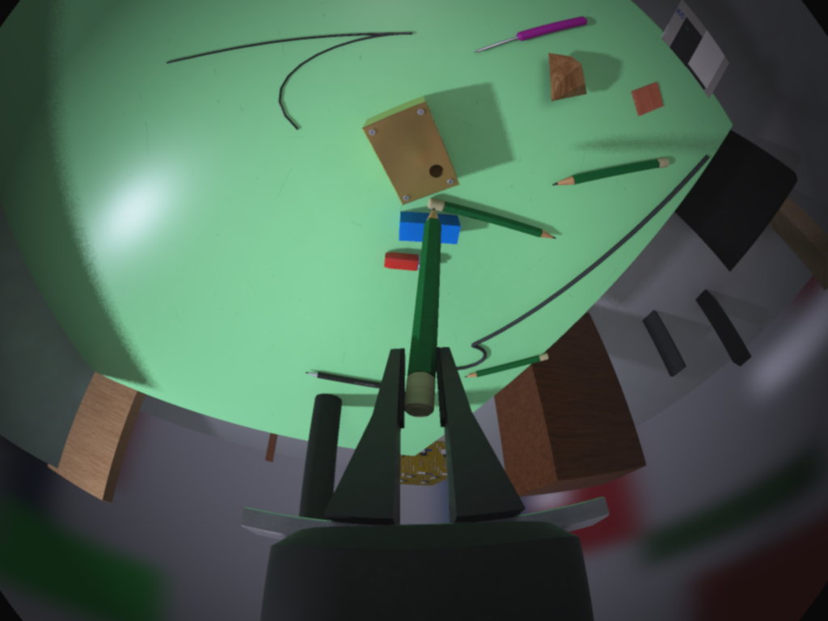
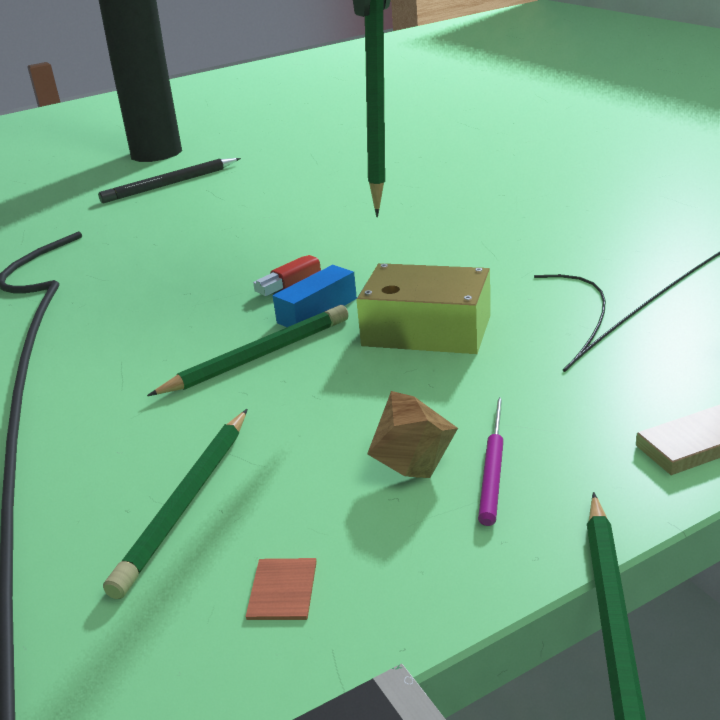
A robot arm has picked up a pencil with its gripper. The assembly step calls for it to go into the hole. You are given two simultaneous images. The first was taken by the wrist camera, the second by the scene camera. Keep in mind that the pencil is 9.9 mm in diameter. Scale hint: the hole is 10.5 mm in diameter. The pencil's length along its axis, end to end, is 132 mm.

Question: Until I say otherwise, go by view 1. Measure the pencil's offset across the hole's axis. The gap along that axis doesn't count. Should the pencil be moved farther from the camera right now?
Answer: No

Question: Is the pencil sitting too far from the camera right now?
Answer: Yes

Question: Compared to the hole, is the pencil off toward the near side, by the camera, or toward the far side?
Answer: Toward the far side, 8 mm.

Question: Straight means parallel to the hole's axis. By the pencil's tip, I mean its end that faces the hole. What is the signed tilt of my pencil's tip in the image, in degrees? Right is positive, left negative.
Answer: 6°

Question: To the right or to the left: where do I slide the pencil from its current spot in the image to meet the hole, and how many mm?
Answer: To the right, 6 mm
